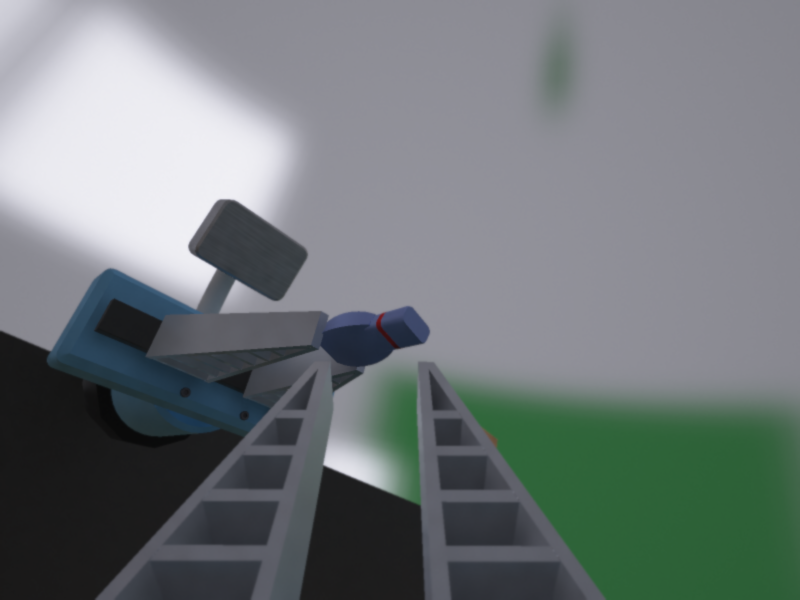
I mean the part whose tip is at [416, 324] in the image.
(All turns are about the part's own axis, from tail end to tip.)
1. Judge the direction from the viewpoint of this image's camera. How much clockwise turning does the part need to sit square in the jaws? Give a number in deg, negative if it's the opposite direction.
-17
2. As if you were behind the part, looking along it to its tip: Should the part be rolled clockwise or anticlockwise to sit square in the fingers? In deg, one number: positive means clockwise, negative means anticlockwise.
17
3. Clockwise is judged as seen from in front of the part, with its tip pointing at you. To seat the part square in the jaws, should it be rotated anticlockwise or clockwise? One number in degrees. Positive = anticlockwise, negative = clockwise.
17
